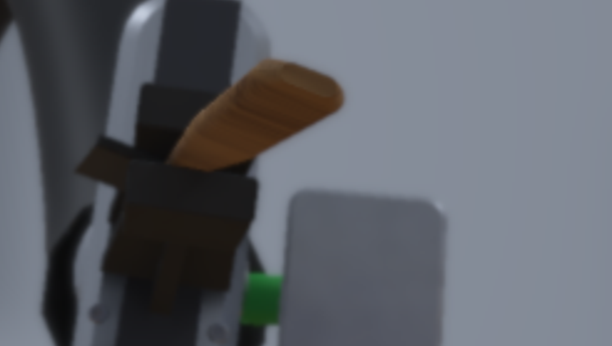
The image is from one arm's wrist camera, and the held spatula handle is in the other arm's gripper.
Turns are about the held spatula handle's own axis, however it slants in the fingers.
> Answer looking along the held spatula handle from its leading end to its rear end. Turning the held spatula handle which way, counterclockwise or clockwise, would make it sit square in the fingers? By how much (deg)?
Counterclockwise, 11°
